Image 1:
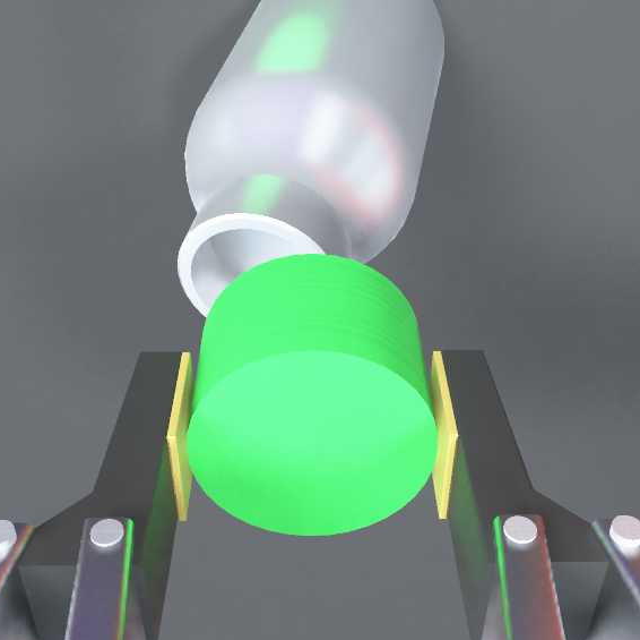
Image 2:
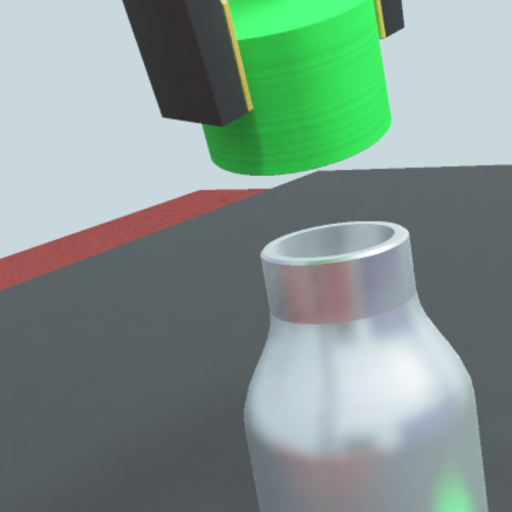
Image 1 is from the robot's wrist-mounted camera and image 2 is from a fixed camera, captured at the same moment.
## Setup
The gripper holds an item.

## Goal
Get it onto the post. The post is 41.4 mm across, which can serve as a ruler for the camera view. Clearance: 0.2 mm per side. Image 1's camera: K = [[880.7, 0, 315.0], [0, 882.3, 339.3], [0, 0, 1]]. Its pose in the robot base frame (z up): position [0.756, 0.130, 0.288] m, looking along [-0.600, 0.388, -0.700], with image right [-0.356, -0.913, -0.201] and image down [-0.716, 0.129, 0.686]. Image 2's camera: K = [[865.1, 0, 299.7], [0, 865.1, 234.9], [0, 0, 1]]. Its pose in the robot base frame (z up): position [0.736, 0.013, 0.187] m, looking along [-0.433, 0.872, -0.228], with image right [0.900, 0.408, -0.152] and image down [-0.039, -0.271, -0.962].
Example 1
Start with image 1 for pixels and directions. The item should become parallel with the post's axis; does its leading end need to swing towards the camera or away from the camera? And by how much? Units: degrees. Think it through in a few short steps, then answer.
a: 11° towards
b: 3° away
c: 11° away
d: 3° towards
Leading end at (311, 346)
30 mm back along its center line: (312, 447)
If it were straight, that would be at (277, 461)
The difference has a component of 19.6 px towards the camera
At about 3.4 px/mm, that's 19.6 / 3.4 = 5.8 mm
Its tail end leans asin(5.8 / 30) = 11° that way, so its leading end points away from the camera
So: a
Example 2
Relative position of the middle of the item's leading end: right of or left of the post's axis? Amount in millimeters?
Right, 15.9 mm
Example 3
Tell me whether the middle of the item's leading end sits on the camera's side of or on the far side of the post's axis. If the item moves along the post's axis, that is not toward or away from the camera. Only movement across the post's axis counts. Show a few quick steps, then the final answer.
Image 1: leading end at (311, 346), post at (257, 284)
Image 2: leading end at (300, 135), post at (333, 239)
Let g be the gap along the axis, d the offset away from image 1's camera, and s the offset to the right in image 1
s ≈ 15.9 mm
In image 1 it looks 7.8 mm out along the axis: 0.69 g + 0.73 d - 0.04 s = 7.8
In image 2 it looks 26.0 mm out along the axis: 0.97 g + 0.21 d - 0.12 s = 26.0
Solving: g = 33.0 mm, d = -19.7 mm
So: Camera's side
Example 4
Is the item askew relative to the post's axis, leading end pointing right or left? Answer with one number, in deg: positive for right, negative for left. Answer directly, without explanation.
-9
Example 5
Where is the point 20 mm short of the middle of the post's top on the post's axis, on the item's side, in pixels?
(235, 340)
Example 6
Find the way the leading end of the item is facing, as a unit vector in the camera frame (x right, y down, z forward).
[-0.01, -0.59, 0.81]
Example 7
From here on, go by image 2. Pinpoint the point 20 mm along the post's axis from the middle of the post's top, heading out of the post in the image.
(323, 169)
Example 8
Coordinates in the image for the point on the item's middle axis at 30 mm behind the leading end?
(273, 12)
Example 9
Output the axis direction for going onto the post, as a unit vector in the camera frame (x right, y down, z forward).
[0.15, 0.96, 0.23]
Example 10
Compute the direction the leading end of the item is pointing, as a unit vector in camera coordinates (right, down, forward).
[0.20, 0.87, 0.46]
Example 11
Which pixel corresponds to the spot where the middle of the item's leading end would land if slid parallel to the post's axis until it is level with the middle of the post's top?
(320, 266)
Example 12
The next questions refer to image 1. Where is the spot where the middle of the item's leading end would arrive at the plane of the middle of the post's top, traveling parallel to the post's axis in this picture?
(340, 247)
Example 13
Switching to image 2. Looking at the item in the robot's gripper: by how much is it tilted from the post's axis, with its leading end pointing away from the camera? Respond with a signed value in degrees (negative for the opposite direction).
14
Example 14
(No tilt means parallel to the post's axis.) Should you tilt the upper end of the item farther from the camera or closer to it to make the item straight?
farther
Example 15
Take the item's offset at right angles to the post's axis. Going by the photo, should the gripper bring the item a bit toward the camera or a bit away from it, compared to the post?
A bit away from the camera, 24.9 mm.
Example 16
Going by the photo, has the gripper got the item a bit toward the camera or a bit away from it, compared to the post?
A bit toward the camera, 24.9 mm.
